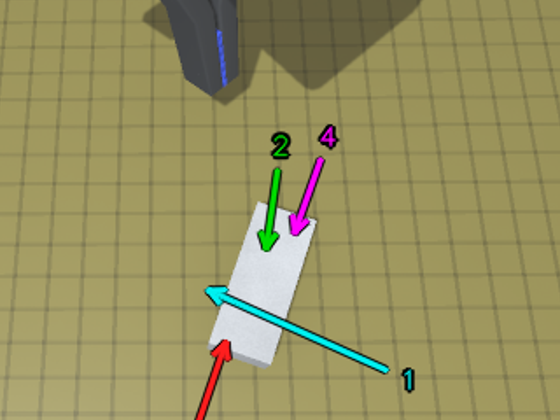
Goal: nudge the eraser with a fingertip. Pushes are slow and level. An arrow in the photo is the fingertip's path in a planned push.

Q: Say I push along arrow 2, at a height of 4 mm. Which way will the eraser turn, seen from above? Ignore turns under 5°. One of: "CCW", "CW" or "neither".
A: neither

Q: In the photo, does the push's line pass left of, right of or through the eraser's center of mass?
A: Through it

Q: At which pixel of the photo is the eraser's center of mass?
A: [261, 284]

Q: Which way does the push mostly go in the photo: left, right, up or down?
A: down

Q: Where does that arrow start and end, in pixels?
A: From [277, 170] to [266, 247]
